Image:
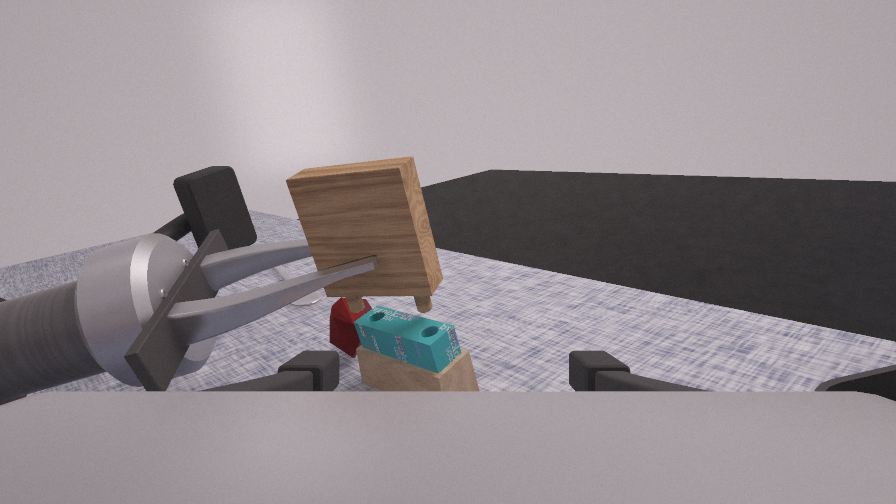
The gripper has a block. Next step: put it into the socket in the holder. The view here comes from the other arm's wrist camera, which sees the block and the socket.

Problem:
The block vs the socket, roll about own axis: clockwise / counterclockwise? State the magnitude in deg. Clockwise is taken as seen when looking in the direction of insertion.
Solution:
counterclockwise, 22°

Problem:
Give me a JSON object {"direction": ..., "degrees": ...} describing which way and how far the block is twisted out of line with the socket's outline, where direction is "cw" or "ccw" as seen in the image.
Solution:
{"direction": "ccw", "degrees": 22}

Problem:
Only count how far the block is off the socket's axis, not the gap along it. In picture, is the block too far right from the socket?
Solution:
No

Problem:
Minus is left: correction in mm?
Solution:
3.1 mm

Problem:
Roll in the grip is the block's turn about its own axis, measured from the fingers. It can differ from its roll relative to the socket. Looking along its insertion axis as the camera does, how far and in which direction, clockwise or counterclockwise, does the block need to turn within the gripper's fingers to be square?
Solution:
It needs to turn 26° counterclockwise in the fingers.

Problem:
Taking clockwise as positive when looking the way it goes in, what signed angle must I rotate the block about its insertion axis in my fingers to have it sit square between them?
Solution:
-26°

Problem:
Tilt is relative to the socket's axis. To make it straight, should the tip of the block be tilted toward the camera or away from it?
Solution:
The tip should be tilted 2° toward the camera.

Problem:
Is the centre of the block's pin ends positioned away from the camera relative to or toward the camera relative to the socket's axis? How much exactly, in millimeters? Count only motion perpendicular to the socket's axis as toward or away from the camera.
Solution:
away, 9.6 mm

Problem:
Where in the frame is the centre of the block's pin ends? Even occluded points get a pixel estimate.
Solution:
(390, 309)

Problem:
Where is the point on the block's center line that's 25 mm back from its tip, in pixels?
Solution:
(378, 270)

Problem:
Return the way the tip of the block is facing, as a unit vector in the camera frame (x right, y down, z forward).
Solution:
[0.20, 0.89, 0.42]

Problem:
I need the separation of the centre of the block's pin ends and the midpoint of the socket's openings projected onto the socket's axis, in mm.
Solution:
5.4 mm

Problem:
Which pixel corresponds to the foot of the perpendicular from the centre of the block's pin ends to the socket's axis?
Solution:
(398, 315)

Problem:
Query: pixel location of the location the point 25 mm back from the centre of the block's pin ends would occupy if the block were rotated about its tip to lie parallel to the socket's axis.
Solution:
(377, 270)

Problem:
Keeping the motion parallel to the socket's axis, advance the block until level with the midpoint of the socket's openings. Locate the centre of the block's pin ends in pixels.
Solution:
(393, 317)
